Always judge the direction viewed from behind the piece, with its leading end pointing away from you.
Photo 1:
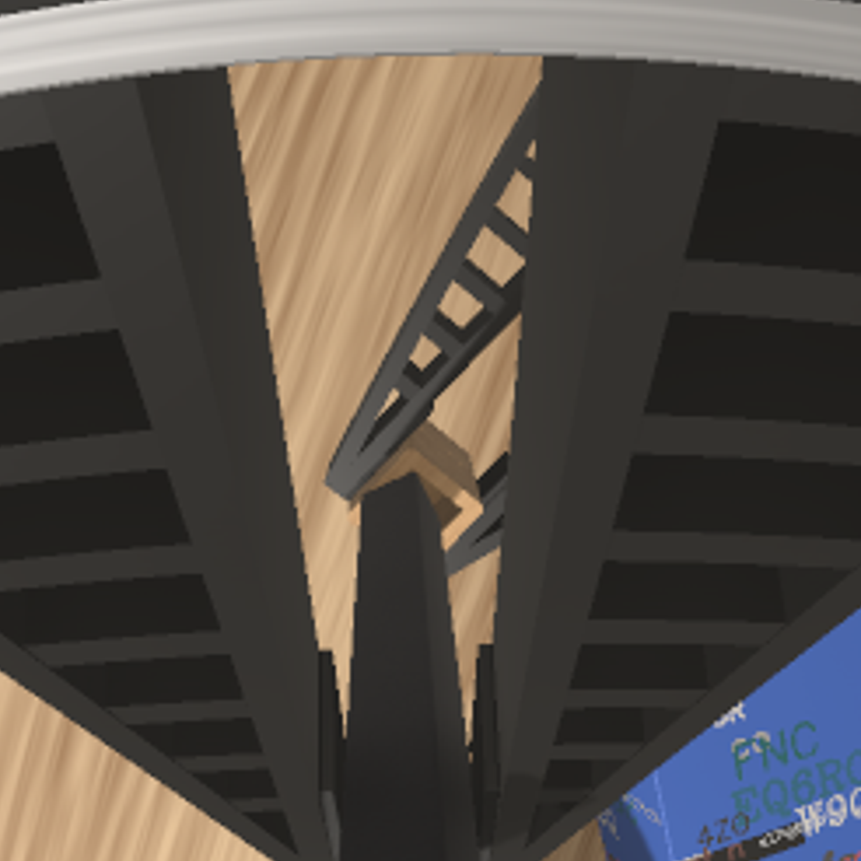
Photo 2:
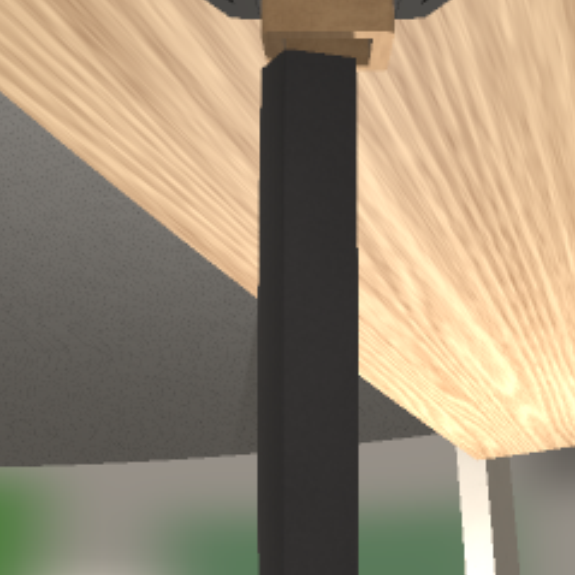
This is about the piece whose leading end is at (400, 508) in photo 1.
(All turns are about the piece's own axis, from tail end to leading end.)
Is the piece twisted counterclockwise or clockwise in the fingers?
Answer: counterclockwise
